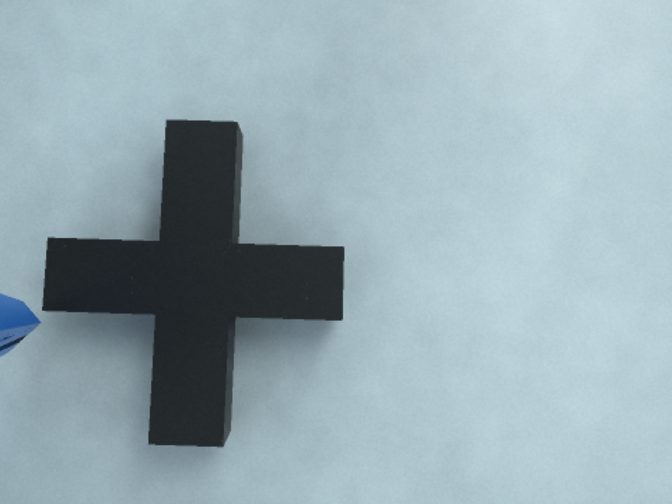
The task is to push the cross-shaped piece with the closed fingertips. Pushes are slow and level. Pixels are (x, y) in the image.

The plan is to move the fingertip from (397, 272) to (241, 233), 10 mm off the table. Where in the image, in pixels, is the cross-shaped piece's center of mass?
(199, 278)

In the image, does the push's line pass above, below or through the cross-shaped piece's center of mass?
Above it

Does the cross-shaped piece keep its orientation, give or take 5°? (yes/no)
no
